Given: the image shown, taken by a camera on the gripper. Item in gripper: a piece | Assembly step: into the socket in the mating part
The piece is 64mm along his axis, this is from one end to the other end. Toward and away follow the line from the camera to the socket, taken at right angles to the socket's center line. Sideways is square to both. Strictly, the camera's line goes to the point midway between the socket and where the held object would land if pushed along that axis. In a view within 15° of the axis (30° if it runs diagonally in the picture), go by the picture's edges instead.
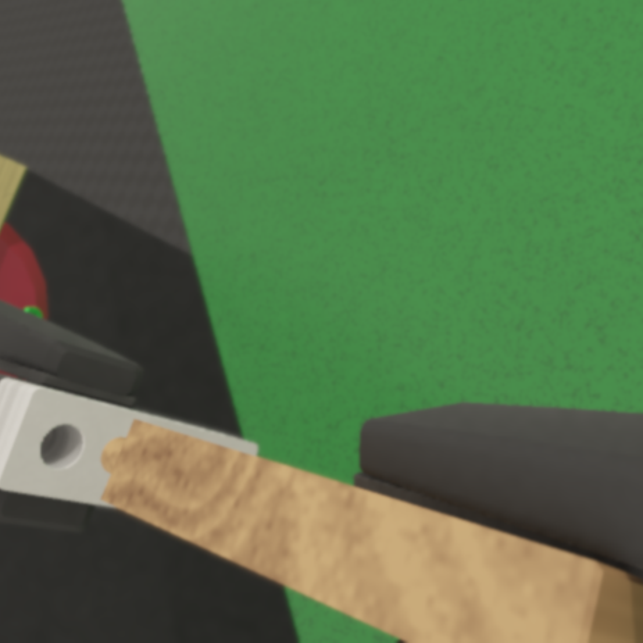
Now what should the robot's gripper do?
Twist the piece 4 degrees anticlockwise, as seen from its back end. Then guide it straight in.
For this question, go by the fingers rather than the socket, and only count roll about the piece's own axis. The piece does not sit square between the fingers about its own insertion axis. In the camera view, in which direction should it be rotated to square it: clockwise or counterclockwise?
Counterclockwise
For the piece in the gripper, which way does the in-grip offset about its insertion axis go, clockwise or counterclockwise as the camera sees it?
clockwise
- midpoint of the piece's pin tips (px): (196, 479)
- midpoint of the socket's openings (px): (144, 463)
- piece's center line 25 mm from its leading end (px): (332, 529)
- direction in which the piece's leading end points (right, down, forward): [-0.74, -0.02, 0.67]
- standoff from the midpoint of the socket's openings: 12 mm
